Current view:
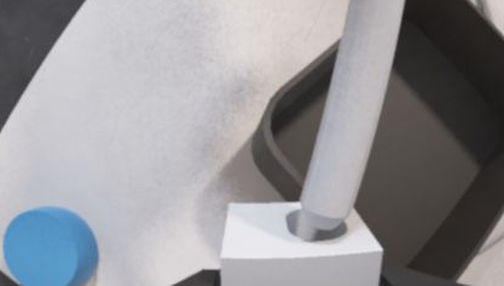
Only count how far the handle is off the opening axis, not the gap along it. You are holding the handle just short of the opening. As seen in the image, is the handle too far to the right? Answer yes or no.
Yes
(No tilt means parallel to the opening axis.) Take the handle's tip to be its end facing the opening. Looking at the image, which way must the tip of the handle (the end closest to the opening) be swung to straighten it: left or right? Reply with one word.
right
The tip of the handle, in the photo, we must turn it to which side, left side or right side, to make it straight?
right
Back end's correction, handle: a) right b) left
b
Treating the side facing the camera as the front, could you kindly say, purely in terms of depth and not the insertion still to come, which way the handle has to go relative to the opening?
Toward the back
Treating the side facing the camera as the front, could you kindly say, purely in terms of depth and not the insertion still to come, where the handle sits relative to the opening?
In front of it
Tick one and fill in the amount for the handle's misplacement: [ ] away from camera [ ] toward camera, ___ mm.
Toward camera, 5.0 mm
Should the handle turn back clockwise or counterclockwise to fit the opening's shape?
counterclockwise
